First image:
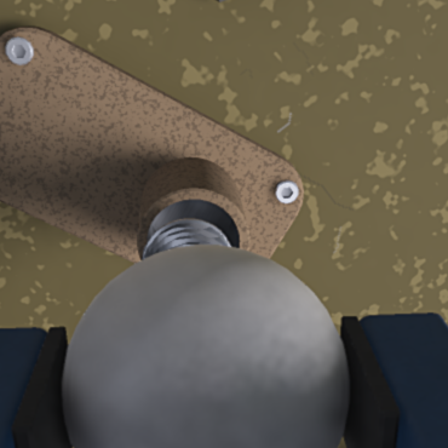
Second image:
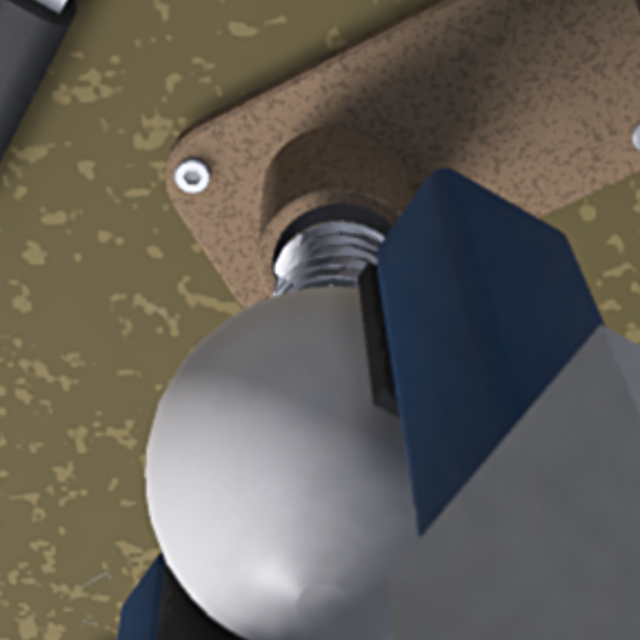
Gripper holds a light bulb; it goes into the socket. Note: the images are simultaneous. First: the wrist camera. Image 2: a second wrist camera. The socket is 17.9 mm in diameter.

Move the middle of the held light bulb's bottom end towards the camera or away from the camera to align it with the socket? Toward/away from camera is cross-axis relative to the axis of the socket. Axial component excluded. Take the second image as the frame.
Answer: away
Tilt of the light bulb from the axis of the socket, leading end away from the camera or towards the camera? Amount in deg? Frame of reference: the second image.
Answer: 1 degree towards
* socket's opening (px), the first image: (193, 243)
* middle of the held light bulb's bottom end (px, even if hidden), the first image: (187, 258)
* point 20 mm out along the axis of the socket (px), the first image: (197, 291)
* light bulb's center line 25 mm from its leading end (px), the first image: (198, 330)
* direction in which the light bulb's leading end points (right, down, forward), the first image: [-0.12, -0.47, 0.88]
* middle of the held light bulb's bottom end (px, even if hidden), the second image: (340, 274)
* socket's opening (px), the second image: (339, 263)
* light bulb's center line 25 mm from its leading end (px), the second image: (335, 389)
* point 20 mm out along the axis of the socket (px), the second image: (342, 345)
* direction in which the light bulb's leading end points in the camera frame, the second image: [0.03, -0.56, 0.83]
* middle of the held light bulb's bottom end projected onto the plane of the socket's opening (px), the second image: (339, 254)
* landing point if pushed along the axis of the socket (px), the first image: (187, 246)
